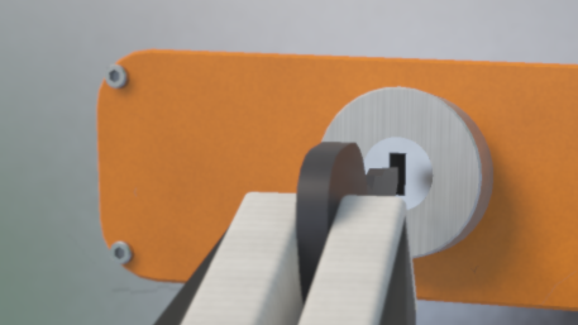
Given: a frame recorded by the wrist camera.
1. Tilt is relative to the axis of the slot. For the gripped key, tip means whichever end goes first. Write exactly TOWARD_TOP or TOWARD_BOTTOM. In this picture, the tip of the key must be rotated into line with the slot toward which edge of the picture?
TOWARD_BOTTOM

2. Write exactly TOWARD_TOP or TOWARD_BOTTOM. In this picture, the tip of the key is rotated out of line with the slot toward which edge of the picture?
TOWARD_TOP

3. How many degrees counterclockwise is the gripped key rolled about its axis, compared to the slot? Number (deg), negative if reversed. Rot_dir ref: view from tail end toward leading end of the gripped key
0

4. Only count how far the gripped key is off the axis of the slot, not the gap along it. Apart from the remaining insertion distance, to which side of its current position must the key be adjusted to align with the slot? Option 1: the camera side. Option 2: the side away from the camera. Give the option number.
2

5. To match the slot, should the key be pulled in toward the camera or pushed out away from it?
Pushed out

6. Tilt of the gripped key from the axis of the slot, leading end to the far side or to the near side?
Far side

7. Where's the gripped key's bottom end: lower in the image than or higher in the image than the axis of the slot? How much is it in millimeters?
Higher, 0.1 mm
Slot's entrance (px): (397, 174)
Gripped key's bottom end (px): (390, 173)
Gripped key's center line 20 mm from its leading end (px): (364, 201)
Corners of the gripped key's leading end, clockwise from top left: (382, 167), (397, 167), (398, 180), (383, 179)
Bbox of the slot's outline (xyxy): [388, 152, 406, 196]
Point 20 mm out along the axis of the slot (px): (351, 173)
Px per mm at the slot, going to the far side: 5.6
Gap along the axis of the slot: 8.6 mm
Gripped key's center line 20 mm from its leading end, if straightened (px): (339, 172)
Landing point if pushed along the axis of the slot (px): (408, 174)
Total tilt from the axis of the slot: 15°
